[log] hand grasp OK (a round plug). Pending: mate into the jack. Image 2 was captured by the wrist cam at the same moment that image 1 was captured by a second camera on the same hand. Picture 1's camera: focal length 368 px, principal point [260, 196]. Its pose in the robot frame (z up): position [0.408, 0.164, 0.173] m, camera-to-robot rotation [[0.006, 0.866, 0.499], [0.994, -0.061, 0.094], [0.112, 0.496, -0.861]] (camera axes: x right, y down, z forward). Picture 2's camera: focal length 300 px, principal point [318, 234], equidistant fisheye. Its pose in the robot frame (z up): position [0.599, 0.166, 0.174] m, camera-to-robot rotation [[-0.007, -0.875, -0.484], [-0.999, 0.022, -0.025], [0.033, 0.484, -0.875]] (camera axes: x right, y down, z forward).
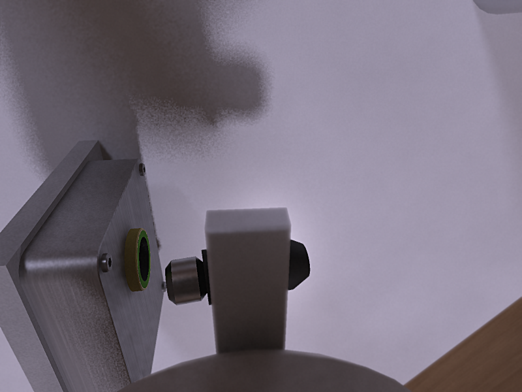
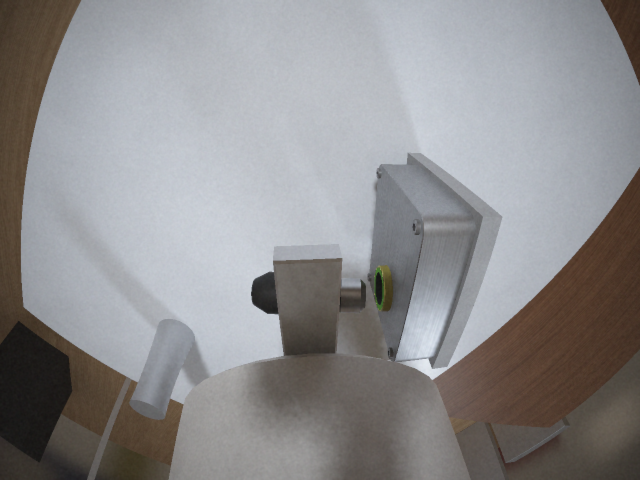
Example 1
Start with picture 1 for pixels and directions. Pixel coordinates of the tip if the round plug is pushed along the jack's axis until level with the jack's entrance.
[141, 285]

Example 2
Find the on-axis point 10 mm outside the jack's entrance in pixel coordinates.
[170, 256]

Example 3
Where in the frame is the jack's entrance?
[144, 258]

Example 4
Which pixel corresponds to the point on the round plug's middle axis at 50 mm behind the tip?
[295, 261]

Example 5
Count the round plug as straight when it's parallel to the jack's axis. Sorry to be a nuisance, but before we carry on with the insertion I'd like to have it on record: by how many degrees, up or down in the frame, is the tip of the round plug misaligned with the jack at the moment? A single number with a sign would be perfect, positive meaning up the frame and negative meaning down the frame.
-5°

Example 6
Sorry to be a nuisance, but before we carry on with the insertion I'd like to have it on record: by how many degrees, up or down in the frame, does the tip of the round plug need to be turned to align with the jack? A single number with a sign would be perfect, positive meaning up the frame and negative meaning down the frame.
+5°

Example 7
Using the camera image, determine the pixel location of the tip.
[167, 283]

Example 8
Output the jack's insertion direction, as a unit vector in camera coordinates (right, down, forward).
[-0.99, 0.06, -0.09]

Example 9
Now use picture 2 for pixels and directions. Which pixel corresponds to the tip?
[364, 295]

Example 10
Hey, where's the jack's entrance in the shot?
[378, 288]

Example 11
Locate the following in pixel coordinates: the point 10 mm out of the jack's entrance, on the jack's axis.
[359, 289]

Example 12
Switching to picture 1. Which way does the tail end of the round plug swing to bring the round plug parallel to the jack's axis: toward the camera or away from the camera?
toward

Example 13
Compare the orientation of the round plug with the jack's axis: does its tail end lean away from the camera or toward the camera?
away

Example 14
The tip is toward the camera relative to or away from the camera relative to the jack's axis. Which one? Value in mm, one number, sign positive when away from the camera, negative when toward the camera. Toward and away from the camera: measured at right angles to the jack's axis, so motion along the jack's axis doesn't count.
-5

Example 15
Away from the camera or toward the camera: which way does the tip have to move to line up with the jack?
away

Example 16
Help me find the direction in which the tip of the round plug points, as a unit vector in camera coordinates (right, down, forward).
[-0.97, 0.13, -0.18]

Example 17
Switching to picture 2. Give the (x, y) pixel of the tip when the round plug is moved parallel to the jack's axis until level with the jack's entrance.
[384, 294]
